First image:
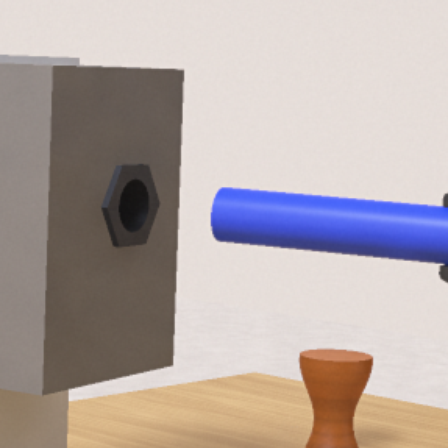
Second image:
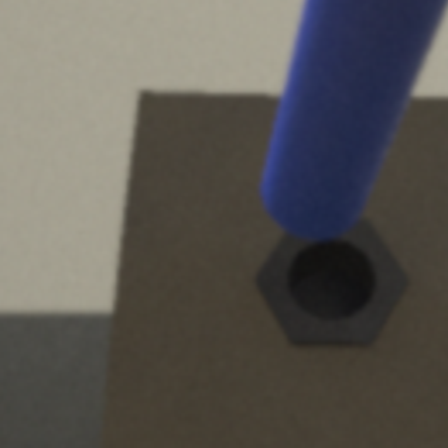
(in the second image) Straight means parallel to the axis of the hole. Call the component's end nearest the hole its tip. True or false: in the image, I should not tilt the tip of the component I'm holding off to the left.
True
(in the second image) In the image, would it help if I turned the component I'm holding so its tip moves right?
Yes
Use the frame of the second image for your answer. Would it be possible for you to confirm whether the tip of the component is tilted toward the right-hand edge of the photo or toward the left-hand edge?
It is tilted toward the left-hand edge.
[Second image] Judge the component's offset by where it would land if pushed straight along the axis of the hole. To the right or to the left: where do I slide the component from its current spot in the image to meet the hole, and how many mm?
To the right, 3 mm
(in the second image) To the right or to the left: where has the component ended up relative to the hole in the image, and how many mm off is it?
To the left, 3 mm
